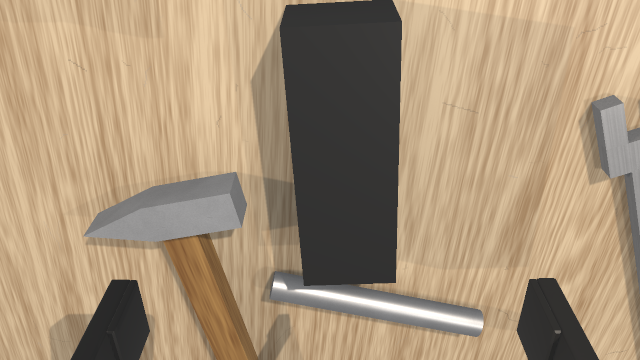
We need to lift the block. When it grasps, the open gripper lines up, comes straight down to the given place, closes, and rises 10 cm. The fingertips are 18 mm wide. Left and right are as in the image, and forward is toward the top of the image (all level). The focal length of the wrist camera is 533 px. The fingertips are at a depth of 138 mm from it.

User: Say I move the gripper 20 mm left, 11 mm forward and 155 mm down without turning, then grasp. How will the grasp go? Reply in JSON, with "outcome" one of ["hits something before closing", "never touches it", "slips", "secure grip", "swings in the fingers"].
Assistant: {"outcome": "hits something before closing"}

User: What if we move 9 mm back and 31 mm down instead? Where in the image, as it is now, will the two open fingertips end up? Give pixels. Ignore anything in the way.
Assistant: (177, 256) and (486, 255)

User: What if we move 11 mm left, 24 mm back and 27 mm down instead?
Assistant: (148, 298) and (447, 298)
